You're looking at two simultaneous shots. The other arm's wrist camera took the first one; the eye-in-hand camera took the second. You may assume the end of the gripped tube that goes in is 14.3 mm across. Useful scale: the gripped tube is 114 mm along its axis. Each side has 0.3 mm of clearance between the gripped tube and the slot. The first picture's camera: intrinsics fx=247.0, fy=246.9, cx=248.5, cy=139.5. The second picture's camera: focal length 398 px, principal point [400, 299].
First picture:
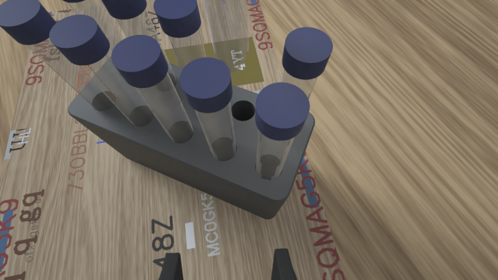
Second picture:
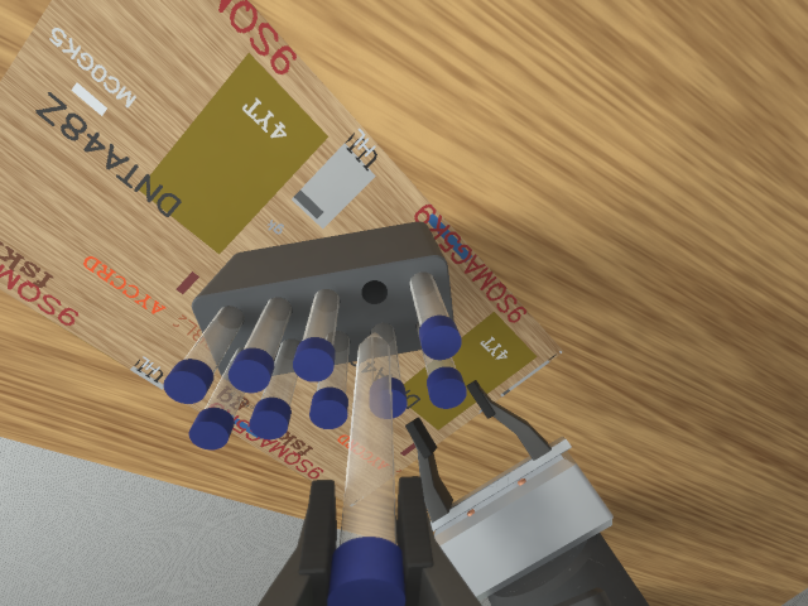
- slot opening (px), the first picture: [243, 110]
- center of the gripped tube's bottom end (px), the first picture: [234, 69]
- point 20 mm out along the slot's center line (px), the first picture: [242, 91]
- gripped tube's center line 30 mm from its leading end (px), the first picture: [226, 10]
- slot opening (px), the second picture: [374, 292]
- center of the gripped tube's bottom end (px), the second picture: [374, 336]
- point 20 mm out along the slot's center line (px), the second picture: [375, 308]
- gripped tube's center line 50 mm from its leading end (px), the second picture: [372, 406]
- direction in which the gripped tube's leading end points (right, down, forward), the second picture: [-0.04, -0.43, 0.90]
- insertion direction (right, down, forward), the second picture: [-0.08, -0.43, 0.90]
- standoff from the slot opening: 40.8 mm
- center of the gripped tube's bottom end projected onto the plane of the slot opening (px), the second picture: [373, 299]
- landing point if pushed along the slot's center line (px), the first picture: [238, 115]
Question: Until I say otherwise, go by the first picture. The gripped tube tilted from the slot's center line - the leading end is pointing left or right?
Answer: right
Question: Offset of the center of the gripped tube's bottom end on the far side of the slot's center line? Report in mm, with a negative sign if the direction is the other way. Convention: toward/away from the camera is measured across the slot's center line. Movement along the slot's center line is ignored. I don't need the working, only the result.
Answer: -3.0
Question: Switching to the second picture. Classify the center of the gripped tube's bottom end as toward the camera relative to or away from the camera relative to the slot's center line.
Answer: away
